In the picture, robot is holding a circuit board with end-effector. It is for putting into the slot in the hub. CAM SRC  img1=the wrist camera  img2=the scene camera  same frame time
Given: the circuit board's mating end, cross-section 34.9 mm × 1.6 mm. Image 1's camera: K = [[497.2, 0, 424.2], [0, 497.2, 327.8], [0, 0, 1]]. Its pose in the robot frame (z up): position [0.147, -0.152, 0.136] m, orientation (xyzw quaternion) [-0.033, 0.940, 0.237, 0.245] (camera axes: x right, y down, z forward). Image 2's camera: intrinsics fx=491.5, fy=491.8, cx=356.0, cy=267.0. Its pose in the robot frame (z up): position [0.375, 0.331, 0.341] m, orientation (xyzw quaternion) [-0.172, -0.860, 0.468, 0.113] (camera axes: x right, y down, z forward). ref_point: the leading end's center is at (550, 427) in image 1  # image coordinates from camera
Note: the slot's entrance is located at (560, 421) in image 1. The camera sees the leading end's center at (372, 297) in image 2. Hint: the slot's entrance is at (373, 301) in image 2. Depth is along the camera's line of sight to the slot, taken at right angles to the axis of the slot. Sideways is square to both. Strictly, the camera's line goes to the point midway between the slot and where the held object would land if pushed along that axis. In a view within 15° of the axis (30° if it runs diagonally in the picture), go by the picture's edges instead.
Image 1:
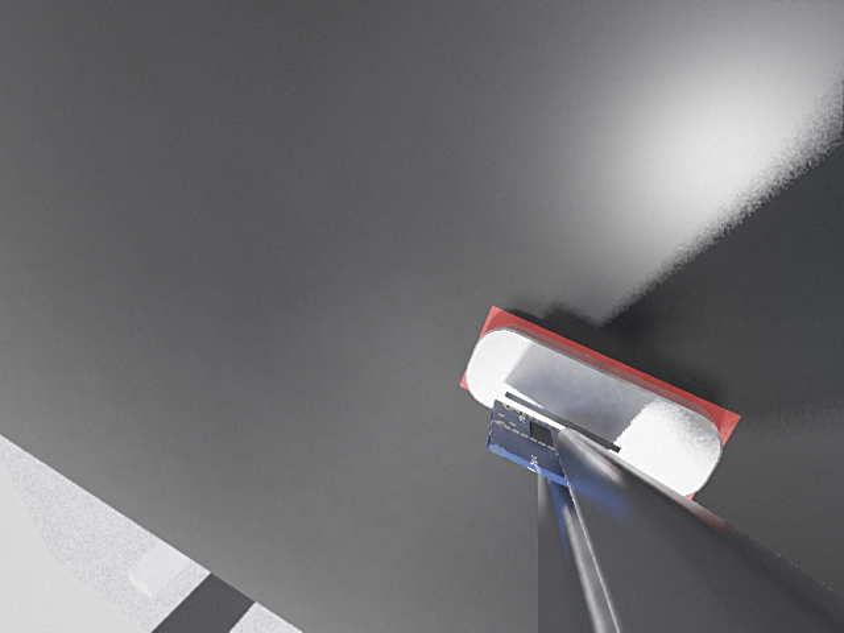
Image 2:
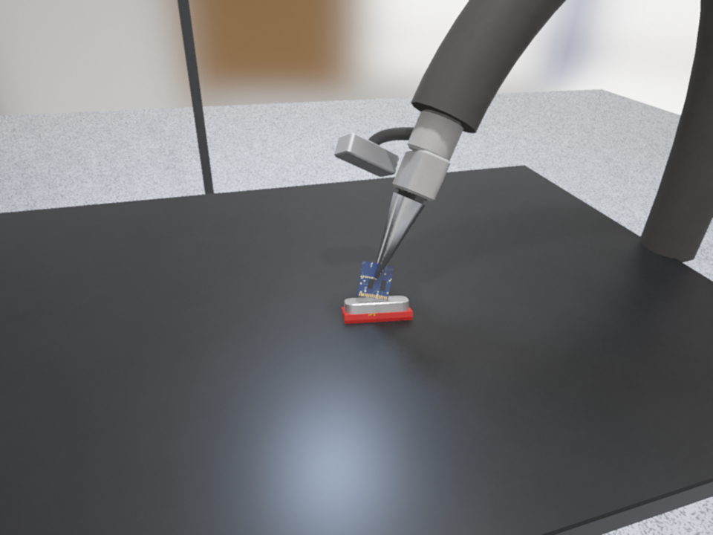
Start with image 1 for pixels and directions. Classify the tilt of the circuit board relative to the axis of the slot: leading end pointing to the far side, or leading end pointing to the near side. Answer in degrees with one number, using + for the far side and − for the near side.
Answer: 7

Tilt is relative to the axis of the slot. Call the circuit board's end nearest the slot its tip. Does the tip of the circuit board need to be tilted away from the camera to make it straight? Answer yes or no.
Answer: no

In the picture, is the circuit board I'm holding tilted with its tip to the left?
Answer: Yes

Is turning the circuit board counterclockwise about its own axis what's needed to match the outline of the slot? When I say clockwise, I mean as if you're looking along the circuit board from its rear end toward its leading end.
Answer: yes

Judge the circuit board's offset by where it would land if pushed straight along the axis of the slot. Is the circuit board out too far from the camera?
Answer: Yes

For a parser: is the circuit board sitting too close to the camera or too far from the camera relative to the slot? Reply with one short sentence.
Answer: It is too far from the camera.
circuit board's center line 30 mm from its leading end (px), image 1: (561, 467)
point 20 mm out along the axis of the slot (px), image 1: (549, 445)
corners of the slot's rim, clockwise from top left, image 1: (506, 390), (621, 447), (618, 454), (503, 396)
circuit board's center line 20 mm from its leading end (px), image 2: (375, 280)
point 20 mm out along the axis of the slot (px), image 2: (373, 284)
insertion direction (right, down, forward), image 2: [0.01, 0.97, 0.23]
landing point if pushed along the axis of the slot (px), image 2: (372, 302)
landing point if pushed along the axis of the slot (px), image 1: (552, 421)
